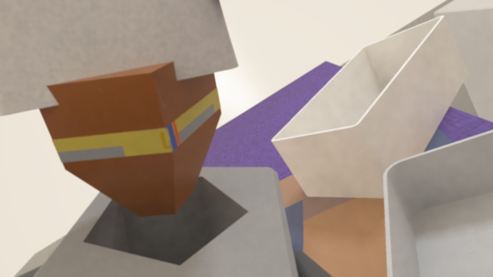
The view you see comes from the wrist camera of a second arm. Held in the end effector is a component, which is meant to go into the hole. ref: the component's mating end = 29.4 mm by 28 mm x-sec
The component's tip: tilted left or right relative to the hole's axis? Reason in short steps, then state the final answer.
Tip at (164, 200)
30 mm back along its center line: (122, 60)
If it were straight, that would be at (149, 55)
The difference has a component of 27.4 px left
At about 5.89 px/mm, that's 27.4 / 5.89 = 4.7 mm
Its tail end leans asin(4.7 / 30) = 9° that way, so its tip points right
Final answer: Right
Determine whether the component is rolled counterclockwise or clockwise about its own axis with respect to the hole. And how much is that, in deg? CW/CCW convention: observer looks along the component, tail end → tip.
Counterclockwise, 14°
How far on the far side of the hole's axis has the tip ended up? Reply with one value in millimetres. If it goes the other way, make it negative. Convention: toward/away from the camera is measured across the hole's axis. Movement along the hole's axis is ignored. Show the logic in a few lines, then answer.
Tip at (164, 200), hole at (168, 211)
Gap along the axis ≈ 1.1 mm
Pushed straight in, it lands at (164, 204)
Its miss has a component of 7.5 px to the far side
Scale that way ≈ 2.54 px/mm
Offset = 7.5 / 2.54 = 3.0 mm
Final answer: +3.0
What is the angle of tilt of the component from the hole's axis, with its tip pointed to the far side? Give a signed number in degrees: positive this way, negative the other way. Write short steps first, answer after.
If it were straight, the component would be seen about 60° from end-on
It's seen about 57° from end-on
Its tail end leans 60 - 57 = 3° to the near side, so its tip points to the far side
Final answer: +3
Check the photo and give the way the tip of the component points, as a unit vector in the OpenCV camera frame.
[0.14, 0.89, 0.44]
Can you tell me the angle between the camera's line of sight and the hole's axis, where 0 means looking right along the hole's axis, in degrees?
58°
